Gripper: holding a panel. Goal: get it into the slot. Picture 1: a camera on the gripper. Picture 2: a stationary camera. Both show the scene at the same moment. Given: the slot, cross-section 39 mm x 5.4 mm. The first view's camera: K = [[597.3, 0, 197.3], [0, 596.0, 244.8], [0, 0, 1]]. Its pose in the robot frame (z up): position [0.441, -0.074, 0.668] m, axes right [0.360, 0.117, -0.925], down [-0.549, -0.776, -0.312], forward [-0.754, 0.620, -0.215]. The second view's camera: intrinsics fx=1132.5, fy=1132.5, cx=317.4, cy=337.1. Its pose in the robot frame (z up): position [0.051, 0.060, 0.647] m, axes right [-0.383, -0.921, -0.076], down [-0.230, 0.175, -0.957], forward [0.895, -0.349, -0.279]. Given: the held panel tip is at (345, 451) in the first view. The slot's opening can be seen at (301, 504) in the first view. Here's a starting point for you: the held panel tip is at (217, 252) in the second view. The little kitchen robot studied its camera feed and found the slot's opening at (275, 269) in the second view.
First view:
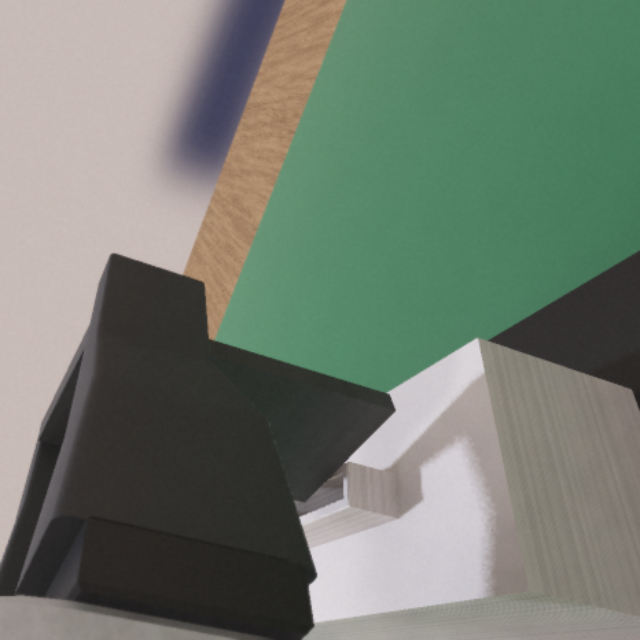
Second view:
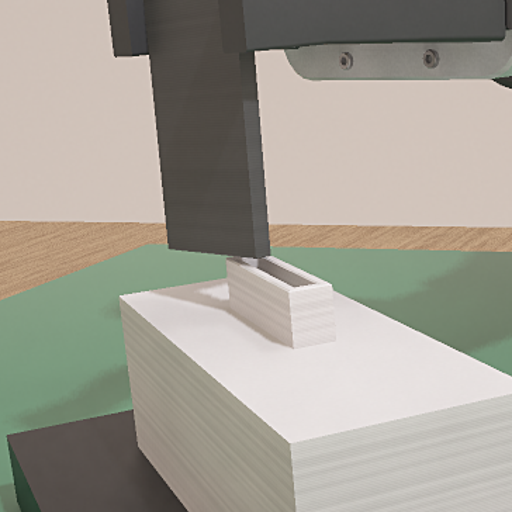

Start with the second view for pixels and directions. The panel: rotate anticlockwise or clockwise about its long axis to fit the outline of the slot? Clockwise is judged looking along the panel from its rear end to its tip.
Clockwise

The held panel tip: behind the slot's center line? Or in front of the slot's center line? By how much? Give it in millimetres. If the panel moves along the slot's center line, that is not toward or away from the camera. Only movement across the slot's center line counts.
20.0 mm behind

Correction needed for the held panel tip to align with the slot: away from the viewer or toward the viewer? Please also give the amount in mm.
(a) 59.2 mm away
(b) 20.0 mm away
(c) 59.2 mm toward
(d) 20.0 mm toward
d

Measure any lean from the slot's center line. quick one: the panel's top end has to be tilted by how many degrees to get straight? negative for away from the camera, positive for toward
+4°
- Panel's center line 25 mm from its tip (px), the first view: (252, 426)
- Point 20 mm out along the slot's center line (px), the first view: (230, 487)
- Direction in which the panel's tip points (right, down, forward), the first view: [0.90, 0.32, 0.28]
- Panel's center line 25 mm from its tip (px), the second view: (208, 152)
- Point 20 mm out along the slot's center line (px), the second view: (267, 184)
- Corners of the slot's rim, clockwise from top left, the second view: (237, 257), (257, 254), (317, 283), (294, 287)
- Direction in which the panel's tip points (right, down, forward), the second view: [0.07, 0.97, 0.21]
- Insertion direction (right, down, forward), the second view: [0.08, 0.96, 0.28]
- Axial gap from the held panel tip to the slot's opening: 1.2 mm
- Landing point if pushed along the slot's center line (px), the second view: (217, 257)
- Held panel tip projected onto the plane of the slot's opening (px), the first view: (350, 452)

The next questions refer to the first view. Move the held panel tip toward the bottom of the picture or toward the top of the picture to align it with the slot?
Down
